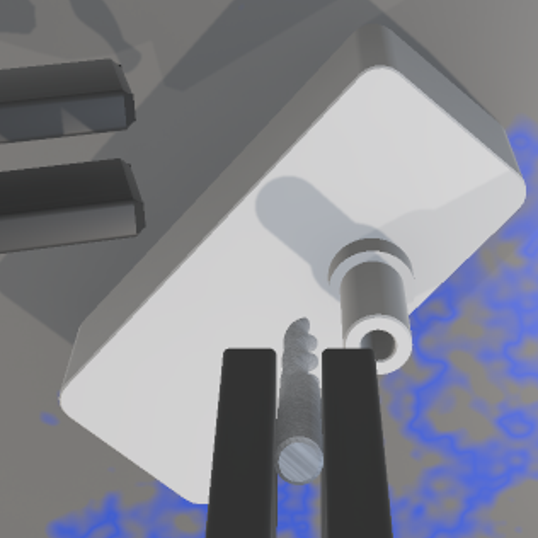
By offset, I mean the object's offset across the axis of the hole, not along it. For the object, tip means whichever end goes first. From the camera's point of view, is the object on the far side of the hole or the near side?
The near side
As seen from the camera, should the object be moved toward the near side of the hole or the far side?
far
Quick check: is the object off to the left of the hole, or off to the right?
It's off to the left.
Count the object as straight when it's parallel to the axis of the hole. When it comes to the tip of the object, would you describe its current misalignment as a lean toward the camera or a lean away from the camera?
Away
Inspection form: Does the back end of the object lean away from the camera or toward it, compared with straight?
The back end leans 19° toward the camera.
